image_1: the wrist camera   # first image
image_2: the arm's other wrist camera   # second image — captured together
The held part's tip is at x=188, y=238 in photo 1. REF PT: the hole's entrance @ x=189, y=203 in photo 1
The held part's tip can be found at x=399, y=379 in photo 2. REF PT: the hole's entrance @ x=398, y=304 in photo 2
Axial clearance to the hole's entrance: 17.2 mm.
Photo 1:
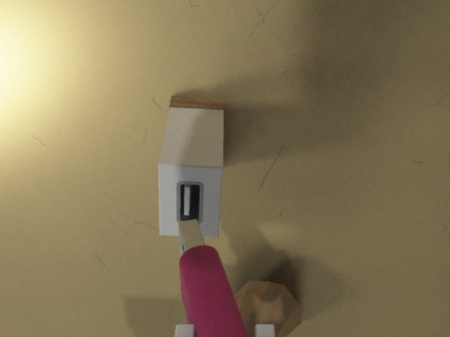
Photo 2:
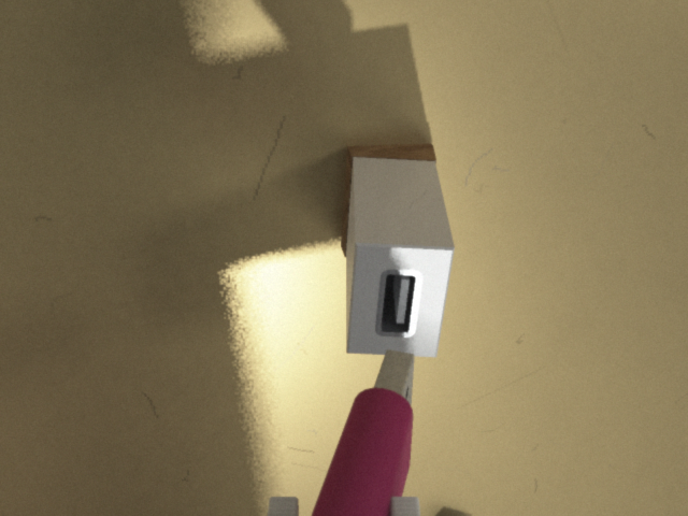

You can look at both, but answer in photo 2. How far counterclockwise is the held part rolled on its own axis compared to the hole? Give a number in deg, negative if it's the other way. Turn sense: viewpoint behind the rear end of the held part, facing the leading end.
3

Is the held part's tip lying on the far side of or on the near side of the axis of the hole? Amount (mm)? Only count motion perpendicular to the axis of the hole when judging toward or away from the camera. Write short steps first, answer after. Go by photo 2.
Photo 2: leading end at x=399, y=379, hole at x=398, y=304
Photo 1: leading end at x=188, y=238, hole at x=189, y=203
Let g be the gap along the axis, d the offset away from photo 2's camera, and s the offset to the right in photo 2
s ≈ -1.0 mm
In photo 2 it looks 12.1 mm out along the axis: 0.6 g + 0.8 d = 12.1
In photo 1 it looks 8.6 mm out along the axis: 0.61 g - 0.77 d + 0.18 s = 8.6
Solving: g = 17.2 mm, d = 2.2 mm
Final answer: Far side, 2.2 mm

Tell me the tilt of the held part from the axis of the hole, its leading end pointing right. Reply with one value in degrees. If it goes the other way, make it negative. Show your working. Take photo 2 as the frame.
Leading end at x=399, y=379
20 mm back along its center line: x=370, y=473
If it were straight, that would be at x=408, y=478
The difference has a component of 37.0 px left
At about 7.23 px/mm, that's 37.0 / 7.23 = 5.1 mm
Its rear end leans asin(5.1 / 20) = 15° that way, so its leading end points right
Final answer: 15

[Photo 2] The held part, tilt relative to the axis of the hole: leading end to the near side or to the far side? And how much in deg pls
Far side, 3 degrees

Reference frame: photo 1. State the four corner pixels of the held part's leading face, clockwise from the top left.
x=177, y=221, x=196, y=218, x=198, y=255, x=180, y=258

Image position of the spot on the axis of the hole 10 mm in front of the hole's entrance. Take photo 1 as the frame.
x=187, y=227

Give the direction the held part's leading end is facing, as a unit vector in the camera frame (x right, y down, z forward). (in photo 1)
[-0.26, -0.54, 0.80]

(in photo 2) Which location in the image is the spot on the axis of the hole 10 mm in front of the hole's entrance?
x=401, y=340

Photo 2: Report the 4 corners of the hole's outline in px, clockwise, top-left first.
x=386, y=273, x=416, y=275, x=409, y=332, x=380, y=331

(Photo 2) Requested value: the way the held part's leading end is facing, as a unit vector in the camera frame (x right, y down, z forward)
[0.26, -0.52, 0.82]

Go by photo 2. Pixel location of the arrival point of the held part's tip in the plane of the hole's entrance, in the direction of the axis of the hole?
x=393, y=314

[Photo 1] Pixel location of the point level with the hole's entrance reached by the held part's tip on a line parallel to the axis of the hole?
x=192, y=196
